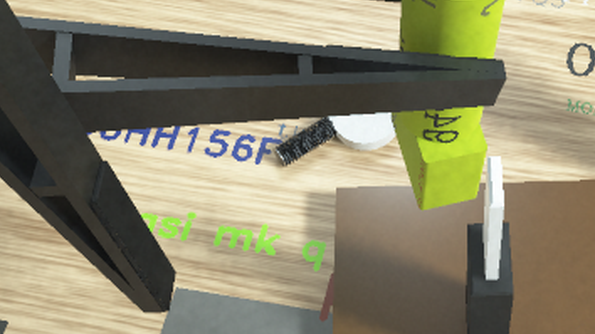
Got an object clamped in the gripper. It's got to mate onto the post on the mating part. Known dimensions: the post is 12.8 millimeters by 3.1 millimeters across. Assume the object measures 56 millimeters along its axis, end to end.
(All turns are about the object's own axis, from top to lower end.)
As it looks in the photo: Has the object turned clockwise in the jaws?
no
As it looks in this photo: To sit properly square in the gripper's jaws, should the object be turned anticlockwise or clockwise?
clockwise
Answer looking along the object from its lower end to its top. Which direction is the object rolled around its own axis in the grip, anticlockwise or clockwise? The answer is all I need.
clockwise
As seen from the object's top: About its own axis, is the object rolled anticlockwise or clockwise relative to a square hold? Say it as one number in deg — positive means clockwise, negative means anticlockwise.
-10
